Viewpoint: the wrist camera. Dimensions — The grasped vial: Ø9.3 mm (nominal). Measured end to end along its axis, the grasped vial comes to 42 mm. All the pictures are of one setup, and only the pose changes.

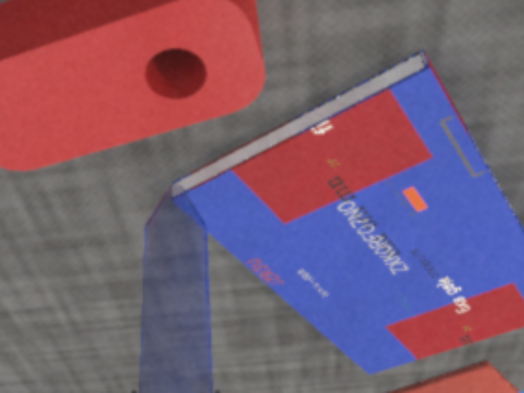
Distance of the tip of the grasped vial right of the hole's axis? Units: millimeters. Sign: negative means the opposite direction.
0.0

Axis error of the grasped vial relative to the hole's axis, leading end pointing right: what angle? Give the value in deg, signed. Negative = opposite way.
0

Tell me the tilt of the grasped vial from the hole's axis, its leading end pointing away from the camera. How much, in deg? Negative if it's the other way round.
0
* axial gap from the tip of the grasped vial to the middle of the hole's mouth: 28.5 mm

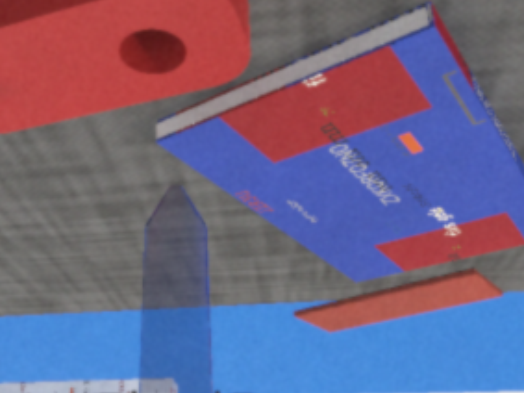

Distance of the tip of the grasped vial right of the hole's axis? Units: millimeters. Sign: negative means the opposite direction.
4.1

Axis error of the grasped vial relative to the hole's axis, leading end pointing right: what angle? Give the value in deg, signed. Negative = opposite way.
0

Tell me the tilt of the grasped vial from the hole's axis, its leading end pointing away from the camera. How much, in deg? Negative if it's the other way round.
14
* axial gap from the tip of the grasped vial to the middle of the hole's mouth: 24.2 mm

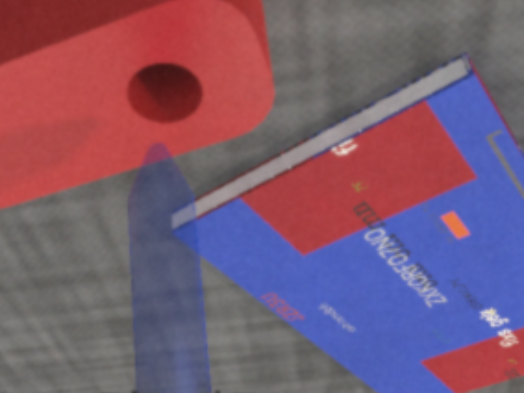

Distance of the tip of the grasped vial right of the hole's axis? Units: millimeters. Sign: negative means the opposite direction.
-0.9

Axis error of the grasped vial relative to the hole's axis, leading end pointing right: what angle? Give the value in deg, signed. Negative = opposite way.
-4

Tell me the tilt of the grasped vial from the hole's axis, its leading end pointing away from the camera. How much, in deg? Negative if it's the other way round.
-16
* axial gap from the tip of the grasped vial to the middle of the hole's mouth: 8.5 mm

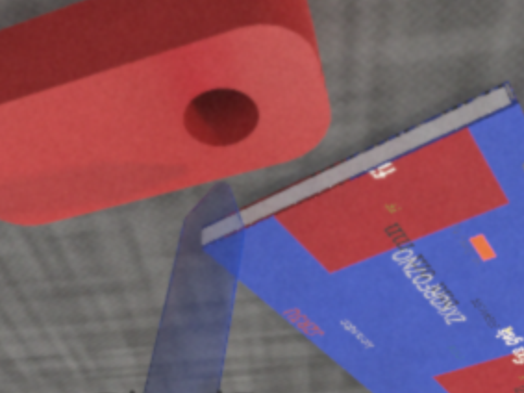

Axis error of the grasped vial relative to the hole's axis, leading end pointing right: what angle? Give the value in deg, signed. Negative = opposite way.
11

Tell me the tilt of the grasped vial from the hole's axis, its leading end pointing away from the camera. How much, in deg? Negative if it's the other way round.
-1
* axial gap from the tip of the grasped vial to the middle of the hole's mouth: 5.1 mm

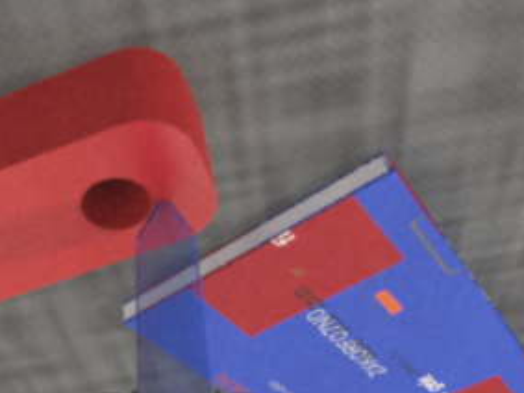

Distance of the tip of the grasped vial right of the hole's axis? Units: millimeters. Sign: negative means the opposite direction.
7.7

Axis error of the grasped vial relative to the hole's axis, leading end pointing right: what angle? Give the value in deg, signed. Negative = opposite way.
3

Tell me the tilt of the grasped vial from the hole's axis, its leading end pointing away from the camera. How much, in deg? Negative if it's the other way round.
0
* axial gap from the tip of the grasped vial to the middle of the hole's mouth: 0.2 mm

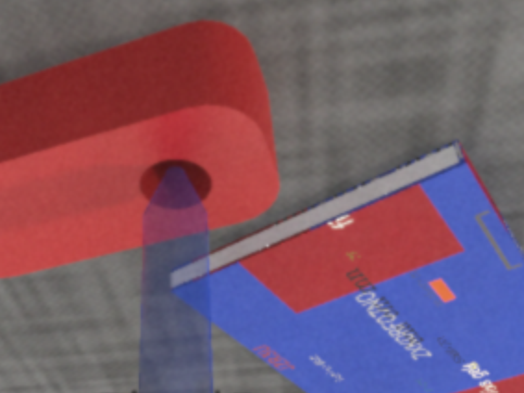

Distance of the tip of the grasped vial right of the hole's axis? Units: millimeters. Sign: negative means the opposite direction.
0.0

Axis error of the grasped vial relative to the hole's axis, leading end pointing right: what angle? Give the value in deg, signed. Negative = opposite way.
0

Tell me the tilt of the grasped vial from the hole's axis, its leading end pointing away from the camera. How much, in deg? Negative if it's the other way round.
-6
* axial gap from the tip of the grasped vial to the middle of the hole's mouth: 0.3 mm

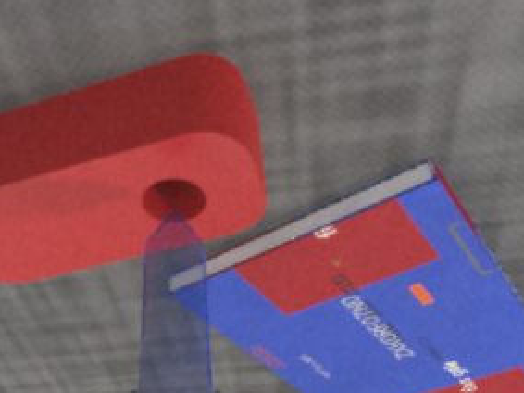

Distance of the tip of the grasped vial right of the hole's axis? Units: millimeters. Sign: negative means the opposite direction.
0.1

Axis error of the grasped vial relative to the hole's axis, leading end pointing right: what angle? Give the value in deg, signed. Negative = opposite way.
0

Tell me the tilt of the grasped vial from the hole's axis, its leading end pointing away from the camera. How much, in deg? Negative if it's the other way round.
9
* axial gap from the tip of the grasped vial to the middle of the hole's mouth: 7.2 mm

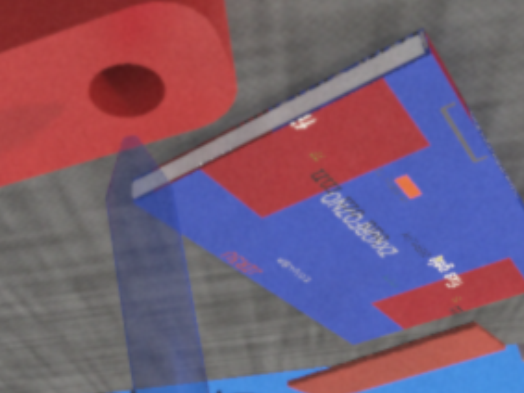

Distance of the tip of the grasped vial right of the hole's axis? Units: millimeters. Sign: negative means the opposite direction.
0.2

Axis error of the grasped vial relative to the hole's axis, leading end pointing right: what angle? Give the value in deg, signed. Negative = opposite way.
-6

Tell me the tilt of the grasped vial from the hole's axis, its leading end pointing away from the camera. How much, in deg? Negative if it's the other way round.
-12
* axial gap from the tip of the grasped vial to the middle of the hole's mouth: 9.0 mm
